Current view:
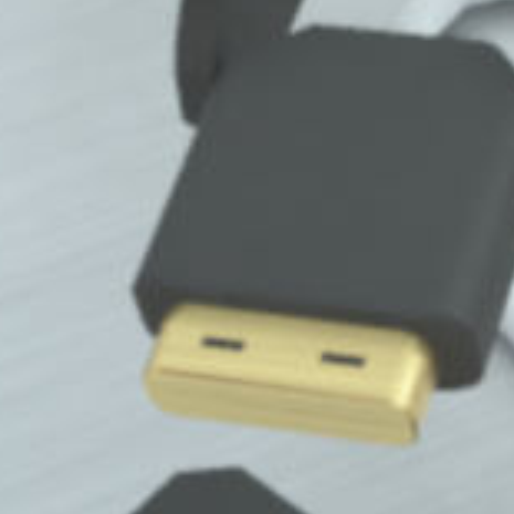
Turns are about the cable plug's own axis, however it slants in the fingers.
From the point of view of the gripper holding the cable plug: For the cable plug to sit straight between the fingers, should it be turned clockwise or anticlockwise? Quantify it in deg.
8° anticlockwise
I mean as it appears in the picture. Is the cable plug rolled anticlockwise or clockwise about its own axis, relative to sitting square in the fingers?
Anticlockwise
